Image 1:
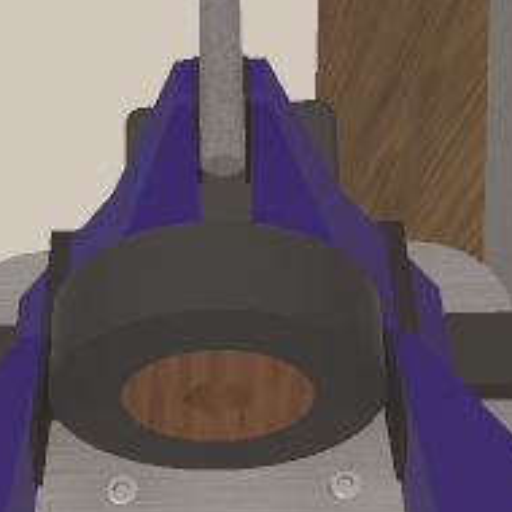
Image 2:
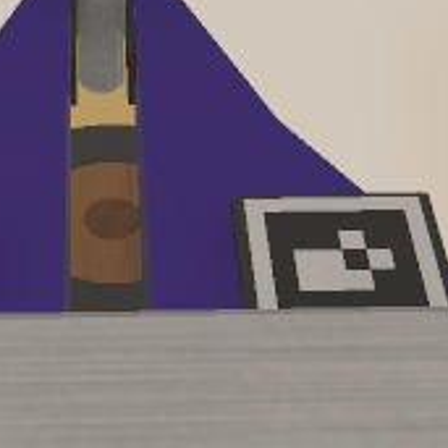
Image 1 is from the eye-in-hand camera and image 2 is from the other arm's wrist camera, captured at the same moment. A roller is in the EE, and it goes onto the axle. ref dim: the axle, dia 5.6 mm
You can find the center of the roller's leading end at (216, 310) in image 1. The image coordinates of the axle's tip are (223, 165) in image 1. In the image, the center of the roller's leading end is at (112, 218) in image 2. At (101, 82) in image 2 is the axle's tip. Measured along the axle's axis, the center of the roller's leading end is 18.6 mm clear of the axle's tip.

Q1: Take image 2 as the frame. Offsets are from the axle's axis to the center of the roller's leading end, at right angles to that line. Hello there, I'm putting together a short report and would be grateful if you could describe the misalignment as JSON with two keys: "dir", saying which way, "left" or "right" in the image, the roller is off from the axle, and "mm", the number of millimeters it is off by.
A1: {"dir": "right", "mm": 1.2}
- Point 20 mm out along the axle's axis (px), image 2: (103, 210)
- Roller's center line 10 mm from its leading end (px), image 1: (217, 386)
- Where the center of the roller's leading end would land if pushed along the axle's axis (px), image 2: (111, 97)

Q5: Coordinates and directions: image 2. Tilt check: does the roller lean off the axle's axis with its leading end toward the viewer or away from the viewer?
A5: Toward

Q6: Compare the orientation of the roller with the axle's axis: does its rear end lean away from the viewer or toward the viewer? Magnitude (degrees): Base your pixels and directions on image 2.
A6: Away, 1.7°
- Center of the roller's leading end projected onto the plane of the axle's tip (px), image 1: (214, 180)

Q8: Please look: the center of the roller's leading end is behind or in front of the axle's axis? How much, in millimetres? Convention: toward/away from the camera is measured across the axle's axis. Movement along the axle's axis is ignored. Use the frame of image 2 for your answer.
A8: In front, 3.0 mm

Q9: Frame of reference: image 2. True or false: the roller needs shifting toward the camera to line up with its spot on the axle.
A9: False
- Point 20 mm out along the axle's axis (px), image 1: (226, 307)
